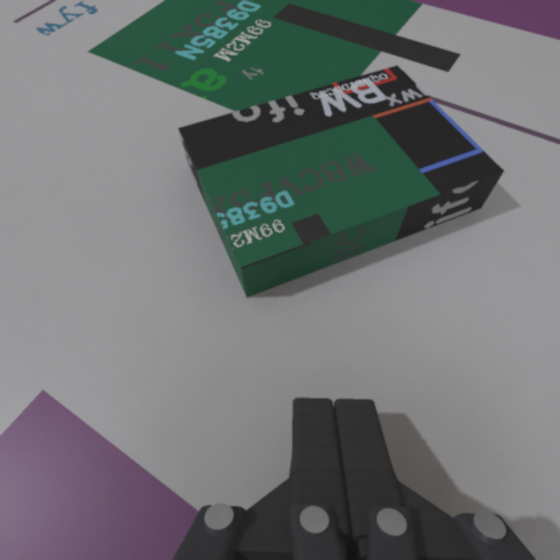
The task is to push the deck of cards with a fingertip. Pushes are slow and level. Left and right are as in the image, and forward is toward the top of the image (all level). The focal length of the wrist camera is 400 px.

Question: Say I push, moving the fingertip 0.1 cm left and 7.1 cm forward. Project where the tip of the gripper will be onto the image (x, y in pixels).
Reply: (313, 200)

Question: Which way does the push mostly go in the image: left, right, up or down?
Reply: up

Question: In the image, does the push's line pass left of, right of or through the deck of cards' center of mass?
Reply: Left of it

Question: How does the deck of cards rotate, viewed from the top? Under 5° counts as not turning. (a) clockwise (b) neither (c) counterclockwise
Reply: a
